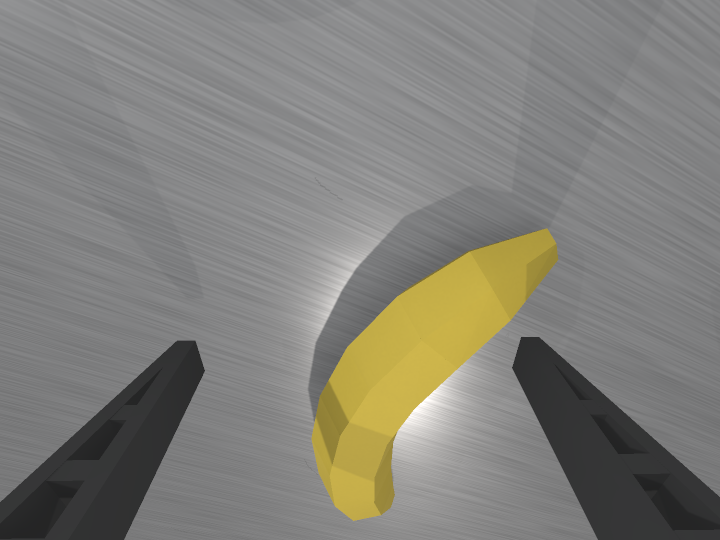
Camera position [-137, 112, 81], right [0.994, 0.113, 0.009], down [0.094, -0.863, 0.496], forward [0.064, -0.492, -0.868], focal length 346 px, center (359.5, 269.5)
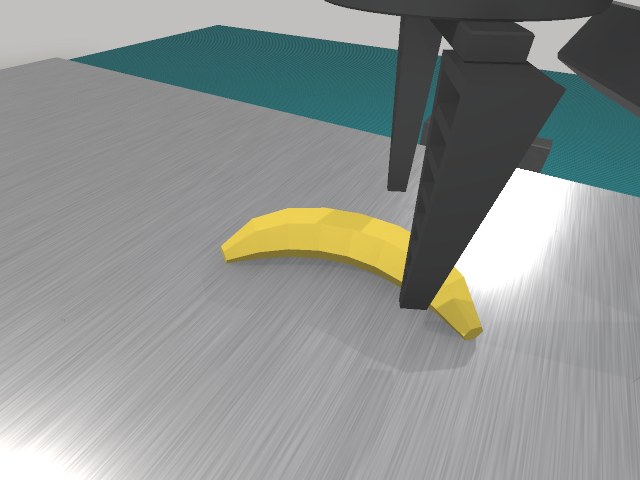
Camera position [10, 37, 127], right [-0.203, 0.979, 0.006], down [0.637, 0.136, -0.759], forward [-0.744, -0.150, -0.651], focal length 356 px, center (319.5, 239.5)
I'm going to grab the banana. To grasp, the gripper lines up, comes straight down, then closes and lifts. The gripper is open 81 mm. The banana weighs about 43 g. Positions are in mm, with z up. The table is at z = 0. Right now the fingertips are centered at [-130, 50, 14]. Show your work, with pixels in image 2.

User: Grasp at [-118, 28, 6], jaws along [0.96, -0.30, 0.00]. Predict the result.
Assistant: Open fingertips: [314, 316] and [384, 215]
Their height above the table: 6 mm
Way in: clear.
The fingers overlap it by 17 mm from their tips.
Width at the pads: 27 mm
Once gripped, the pads press on it about 5° from head-on.
Weight: about 43 g
Center of mass: [351, 249], 7 mm horizontally from the middle of where it's gripped
The pads can hold that.
Answer: It's held firmly, and lifts cleanly.
